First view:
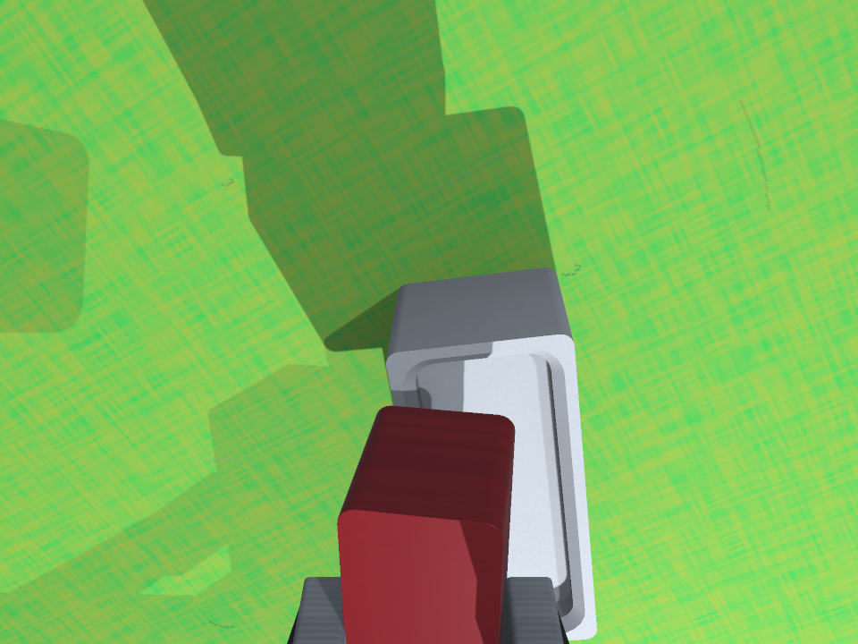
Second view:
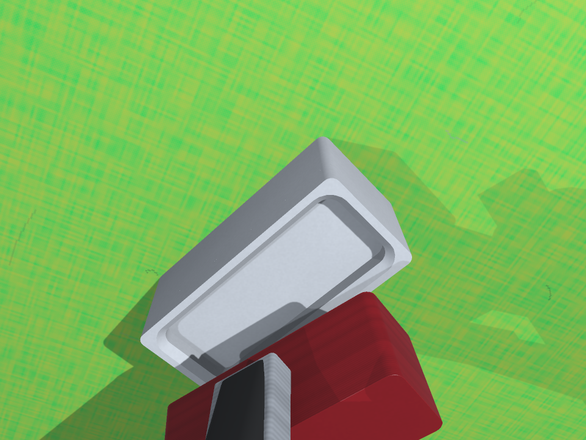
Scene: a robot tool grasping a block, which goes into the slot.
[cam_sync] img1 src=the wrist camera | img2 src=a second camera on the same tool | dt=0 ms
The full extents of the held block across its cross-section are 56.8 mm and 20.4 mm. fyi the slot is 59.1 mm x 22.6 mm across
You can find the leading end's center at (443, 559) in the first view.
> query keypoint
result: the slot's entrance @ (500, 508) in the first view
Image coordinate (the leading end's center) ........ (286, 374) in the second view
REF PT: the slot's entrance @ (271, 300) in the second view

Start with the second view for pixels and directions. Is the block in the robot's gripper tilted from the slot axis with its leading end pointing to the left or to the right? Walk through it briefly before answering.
Leading end at (286, 374)
10 mm back along its center line: (291, 410)
If it were straight, that would be at (287, 407)
The difference has a component of 3.7 px to the right
At about 4.62 px/mm, that's 3.7 / 4.62 = 0.8 mm
Its back end leans asin(0.8 / 10) = 5° that way, so its leading end points to the left
Answer: Left
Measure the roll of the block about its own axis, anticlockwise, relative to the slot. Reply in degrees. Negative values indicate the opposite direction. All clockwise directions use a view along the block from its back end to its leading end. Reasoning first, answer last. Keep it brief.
Across its leading end, its midline runs from (191, 428) to (392, 315)
Matched to the slot, that would run from (203, 436) to (382, 305)
So it's rolled about 8° clockwise
Answer: -8
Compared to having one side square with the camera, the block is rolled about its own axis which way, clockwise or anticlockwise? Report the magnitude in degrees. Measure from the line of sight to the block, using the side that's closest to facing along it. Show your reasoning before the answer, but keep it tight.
Across its leading end, its midline runs from (191, 428) to (392, 315)
Square to the camera, that would run from (163, 391) to (407, 358)
So it's rolled about 30° anticlockwise
Answer: Anticlockwise, 30 degrees
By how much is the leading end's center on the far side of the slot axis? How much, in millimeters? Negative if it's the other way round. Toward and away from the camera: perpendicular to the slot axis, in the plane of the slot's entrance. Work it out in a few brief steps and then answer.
The second view: leading end at (286, 374), slot at (271, 300)
The first view: leading end at (443, 559), slot at (500, 508)
Let g be the gap along the axis, d the offset away from the second view's camera, and s the offset to the right in the second view
s ≈ 3.5 mm
In the second view it looks 16.9 mm out along the axis: 0.59 g + 0.81 d - 0.02 s = 16.9
In the first view it looks 7.5 mm out along the axis: 0.63 g - 0.5 d + 0.59 s = 7.5
Solving: g = 16.0 mm, d = 9.3 mm
Answer: 9.3
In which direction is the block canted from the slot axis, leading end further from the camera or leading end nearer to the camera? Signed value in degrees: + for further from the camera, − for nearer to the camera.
-5
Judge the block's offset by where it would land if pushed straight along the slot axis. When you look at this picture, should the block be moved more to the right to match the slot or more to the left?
left
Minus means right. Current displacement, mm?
-3.5 mm
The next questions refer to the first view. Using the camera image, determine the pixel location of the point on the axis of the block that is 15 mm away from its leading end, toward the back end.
(429, 633)
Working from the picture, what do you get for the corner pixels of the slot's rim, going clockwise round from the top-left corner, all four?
(411, 372), (550, 357), (575, 625), (458, 634)
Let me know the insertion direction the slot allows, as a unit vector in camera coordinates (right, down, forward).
[0.04, -0.44, 0.90]
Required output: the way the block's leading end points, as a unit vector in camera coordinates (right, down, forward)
[0.15, -0.45, 0.88]
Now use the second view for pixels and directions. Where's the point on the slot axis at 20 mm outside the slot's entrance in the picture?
(271, 355)
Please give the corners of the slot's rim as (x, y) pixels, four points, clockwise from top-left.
(158, 340), (330, 196), (392, 258), (222, 387)
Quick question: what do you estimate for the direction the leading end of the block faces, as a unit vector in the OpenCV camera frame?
[-0.11, -0.53, 0.84]
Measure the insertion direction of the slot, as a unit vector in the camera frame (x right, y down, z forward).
[-0.03, -0.46, 0.89]
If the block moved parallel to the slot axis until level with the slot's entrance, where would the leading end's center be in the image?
(285, 330)
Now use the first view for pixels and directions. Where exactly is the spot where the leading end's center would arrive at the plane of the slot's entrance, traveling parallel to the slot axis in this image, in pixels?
(445, 495)
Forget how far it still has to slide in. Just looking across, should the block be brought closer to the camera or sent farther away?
farther away
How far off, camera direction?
2.9 mm too close to the camera.
